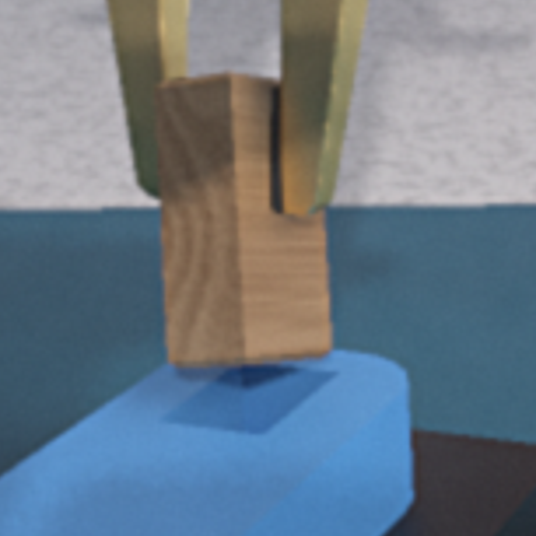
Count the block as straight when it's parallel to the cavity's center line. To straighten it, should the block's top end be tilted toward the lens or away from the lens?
Toward the lens, 20 degrees.
